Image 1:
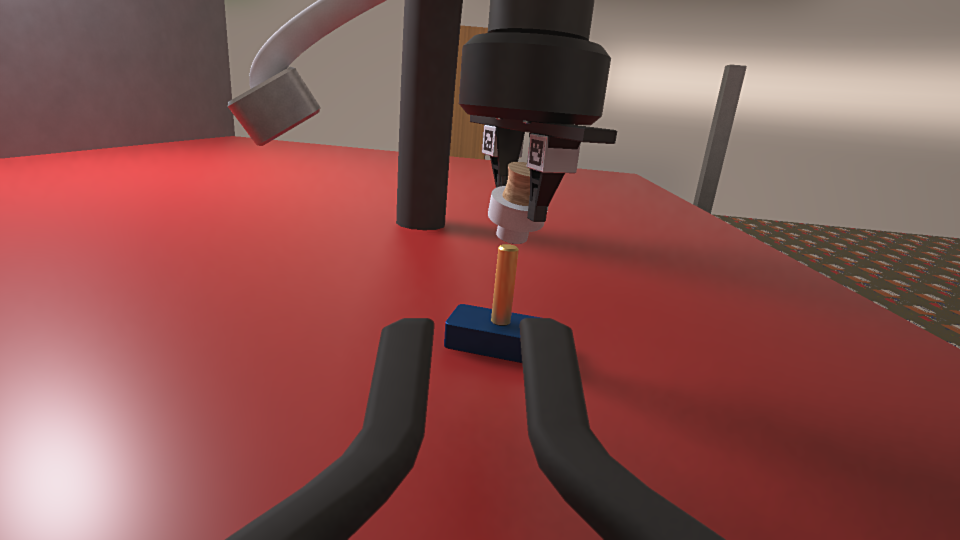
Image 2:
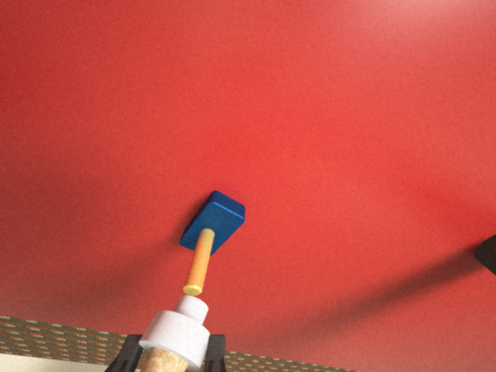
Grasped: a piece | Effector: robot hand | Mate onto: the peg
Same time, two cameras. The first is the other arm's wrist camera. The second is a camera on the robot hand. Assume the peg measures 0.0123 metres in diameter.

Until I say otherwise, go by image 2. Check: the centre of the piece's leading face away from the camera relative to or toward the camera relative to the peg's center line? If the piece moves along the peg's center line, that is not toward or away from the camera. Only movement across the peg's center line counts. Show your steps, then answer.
Image 2: leading end at (194, 303), peg at (191, 291)
Image 1: leading end at (511, 236), peg at (508, 246)
Let g be the gap along the axis, d the offset away from image 2's camera, and s the offset to the right in image 2
s ≈ 3.1 mm
In image 2 it looks 5.9 mm out along the axis: 0.91 g + 0.42 d - 0.01 s = 5.9
In image 1 it looks 1.2 mm across the axis (right is positive): 0.98 d - 0.18 s = 1.2
Solving: g = 5.7 mm, d = 1.8 mm
Answer: away
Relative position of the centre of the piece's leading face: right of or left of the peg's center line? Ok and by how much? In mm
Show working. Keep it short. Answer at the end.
Leading end at (194, 303), peg at (191, 291)
Gap along the axis ≈ 5.7 mm
Pushed straight on, it lands at (196, 293)
Its miss has a component of 4.9 px right
Scale that way ≈ 1.58 px/mm
Offset = 4.9 / 1.58 = 3.1 mm
Answer: right, 3.1 mm
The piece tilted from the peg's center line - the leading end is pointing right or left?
right
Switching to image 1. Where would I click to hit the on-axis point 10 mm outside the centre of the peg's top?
(510, 230)
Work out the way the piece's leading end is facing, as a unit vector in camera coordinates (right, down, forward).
[-0.16, 0.83, 0.53]
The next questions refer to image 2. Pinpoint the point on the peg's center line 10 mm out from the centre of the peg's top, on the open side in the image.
(187, 309)
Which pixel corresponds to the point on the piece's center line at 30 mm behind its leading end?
(162, 369)
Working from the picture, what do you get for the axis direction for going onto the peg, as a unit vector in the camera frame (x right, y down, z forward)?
[0.00, -0.55, 0.84]
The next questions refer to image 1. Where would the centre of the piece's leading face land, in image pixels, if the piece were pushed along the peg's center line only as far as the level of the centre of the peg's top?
(510, 245)
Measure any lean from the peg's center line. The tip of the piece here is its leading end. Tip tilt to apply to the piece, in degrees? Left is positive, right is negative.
-6°
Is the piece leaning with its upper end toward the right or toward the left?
Its upper end is leaning toward the right.
